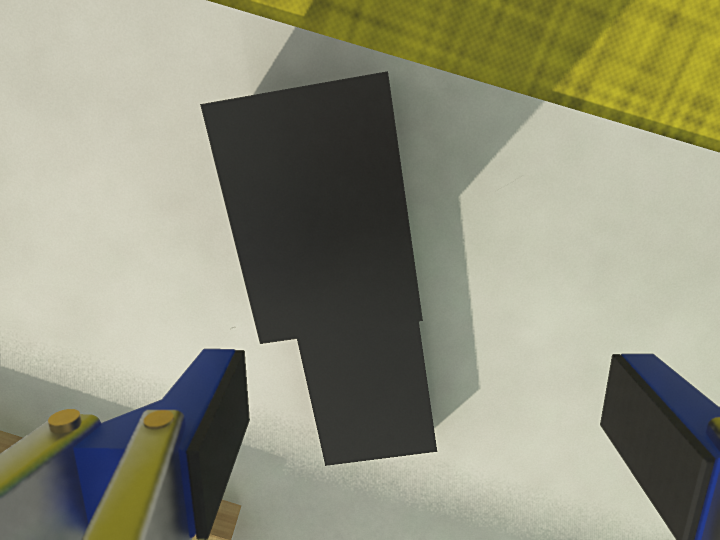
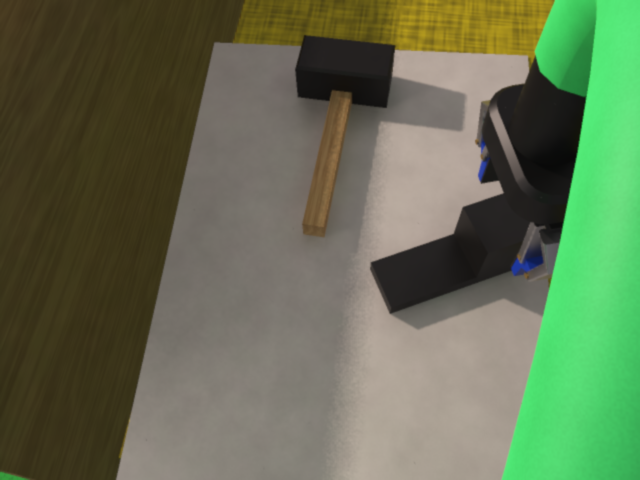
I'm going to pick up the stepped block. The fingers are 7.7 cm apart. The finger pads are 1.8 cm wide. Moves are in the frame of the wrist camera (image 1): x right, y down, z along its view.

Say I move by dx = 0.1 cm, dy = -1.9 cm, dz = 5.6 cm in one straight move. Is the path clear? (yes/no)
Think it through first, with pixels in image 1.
Path of the gripper's tip: [425, 387] to [407, 288]
Height above the table: 11.5 cm to 5.6 cm
After 4.7 cm, a finger hits the stepped block at [274, 275].
Answer: no

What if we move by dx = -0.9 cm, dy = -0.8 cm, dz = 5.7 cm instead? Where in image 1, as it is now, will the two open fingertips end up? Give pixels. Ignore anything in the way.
[256, 324] and [497, 327]

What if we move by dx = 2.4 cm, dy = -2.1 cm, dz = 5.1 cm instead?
[360, 282] and [610, 285]
